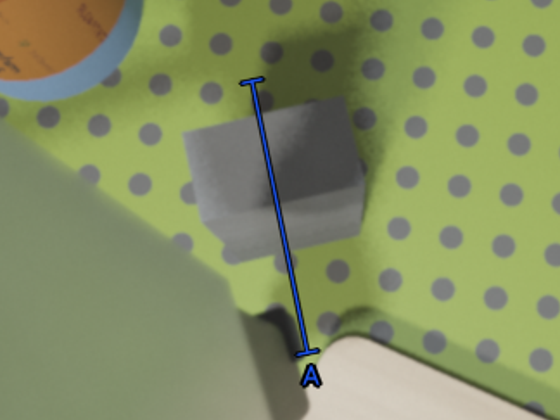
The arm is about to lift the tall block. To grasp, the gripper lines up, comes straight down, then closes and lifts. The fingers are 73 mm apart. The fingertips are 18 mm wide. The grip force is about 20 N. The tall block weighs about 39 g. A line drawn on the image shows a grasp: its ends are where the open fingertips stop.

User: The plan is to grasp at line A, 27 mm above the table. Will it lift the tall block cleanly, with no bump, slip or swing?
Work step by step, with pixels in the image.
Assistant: Open fingertips: (252, 81) and (307, 352)
Way in: clear.
The fingers overlap it by 33 mm from their tips.
Width at the pads: 19 mm
Once gripped, the pads press on it head-on.
Weight: about 39 g
Center of mass: (285, 192), 3 mm horizontally from the middle of where it's gripped
The pads can hold that.
Answer: Yes
